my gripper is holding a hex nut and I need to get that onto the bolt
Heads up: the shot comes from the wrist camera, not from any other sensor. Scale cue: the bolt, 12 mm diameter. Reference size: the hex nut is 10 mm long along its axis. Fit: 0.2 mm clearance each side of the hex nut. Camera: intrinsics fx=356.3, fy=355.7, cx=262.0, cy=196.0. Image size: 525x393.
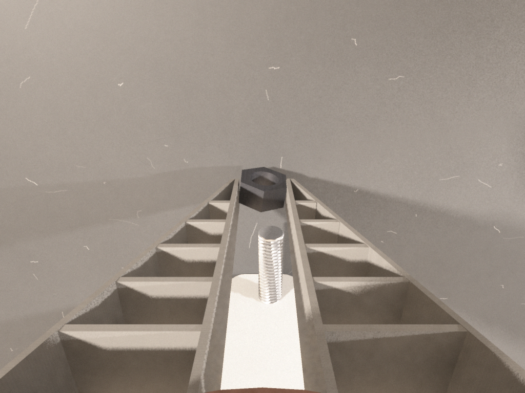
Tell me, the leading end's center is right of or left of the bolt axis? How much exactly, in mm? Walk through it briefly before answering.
Leading end at (260, 198), bolt at (271, 232)
Gap along the axis ≈ 17.2 mm
Pushed straight on, it lands at (261, 231)
Its miss has a component of 10.0 px left
Scale that way ≈ 2.19 px/mm
Offset = 10.0 / 2.19 = 4.6 mm
Answer: 4.6 mm left

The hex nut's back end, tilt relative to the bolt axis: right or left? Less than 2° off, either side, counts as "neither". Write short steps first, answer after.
Leading end at (260, 198)
10 mm back along its center line: (264, 178)
If it were straight, that would be at (260, 178)
The difference has a component of 3.1 px right
At about 2.38 px/mm, that's 3.1 / 2.38 = 1.3 mm
Its back end leans asin(1.3 / 10) = 7° that way, so its leading end points left
Answer: right

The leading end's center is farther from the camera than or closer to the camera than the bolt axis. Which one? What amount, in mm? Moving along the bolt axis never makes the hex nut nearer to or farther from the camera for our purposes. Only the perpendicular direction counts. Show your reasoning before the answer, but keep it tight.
Leading end at (260, 198), bolt at (271, 232)
Gap along the axis ≈ 17.2 mm
Pushed straight on, it lands at (261, 231)
Its miss has a component of 1.3 px farther from the camera
Scale that way ≈ 1.29 px/mm
Offset = 1.3 / 1.29 = 1.0 mm
Answer: 1.0 mm farther

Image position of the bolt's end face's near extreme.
(271, 240)

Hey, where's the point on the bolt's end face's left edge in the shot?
(258, 232)

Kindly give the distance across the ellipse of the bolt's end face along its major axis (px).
25

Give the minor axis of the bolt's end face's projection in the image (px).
15

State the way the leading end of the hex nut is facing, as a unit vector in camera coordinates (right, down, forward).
[-0.13, 0.85, 0.51]
